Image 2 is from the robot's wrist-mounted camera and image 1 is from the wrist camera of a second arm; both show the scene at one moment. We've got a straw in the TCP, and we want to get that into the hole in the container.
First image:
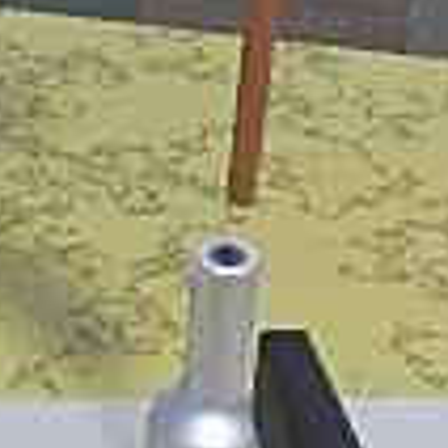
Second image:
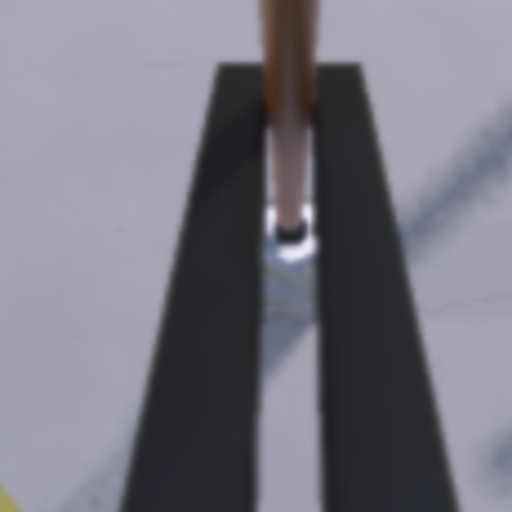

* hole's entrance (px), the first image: (227, 255)
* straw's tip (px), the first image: (240, 200)
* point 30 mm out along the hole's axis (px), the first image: (244, 107)
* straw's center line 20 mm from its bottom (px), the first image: (252, 97)
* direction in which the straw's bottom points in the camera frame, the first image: [-0.01, 0.81, 0.59]
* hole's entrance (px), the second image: (291, 229)
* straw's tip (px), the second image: (289, 215)
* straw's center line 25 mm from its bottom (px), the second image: (289, 196)
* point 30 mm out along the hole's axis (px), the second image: (291, 208)
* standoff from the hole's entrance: 12.1 mm
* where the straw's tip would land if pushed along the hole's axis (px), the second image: (289, 223)
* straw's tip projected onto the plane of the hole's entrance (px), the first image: (234, 257)
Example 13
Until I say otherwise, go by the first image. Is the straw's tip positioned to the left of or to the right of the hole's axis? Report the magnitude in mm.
1.2 mm right
